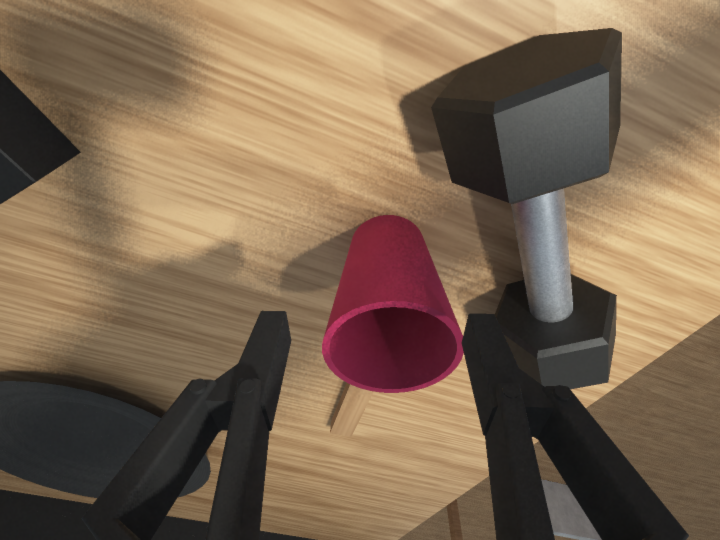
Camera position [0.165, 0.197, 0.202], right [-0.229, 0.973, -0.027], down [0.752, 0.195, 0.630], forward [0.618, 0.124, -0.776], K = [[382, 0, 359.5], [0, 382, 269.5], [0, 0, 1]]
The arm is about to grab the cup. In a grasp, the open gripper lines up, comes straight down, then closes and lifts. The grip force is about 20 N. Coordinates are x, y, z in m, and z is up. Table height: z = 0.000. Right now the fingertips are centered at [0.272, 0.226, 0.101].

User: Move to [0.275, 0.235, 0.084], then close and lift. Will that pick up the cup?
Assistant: No

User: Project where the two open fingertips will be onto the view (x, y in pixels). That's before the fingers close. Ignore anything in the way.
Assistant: [315, 304] and [474, 307]

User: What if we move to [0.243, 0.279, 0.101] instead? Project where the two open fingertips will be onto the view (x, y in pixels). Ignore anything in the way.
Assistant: [445, 300] and [637, 302]

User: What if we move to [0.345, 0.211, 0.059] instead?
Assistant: [262, 349] and [377, 351]
